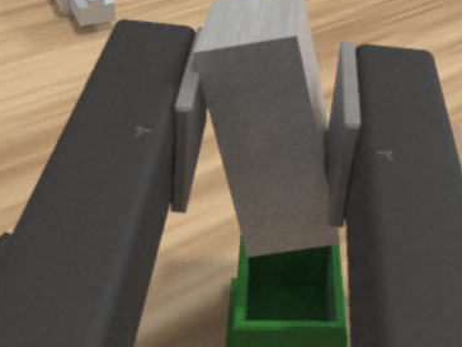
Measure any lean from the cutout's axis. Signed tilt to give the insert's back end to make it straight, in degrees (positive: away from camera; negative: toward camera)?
-4°
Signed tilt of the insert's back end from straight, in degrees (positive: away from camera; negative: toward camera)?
+4°
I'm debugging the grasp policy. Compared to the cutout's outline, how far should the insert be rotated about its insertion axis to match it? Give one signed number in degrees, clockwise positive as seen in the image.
-2°
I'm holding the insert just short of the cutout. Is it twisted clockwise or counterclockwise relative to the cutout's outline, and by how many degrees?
Clockwise, 2 degrees.
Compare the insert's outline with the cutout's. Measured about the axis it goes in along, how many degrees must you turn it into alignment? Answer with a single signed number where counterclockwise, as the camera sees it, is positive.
+2 degrees
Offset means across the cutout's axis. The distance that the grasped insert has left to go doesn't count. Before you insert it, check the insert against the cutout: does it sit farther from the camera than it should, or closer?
Farther
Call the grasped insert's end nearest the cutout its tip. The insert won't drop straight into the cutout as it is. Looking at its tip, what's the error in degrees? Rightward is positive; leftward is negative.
+13°
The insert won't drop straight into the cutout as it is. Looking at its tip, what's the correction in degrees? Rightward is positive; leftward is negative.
-13°
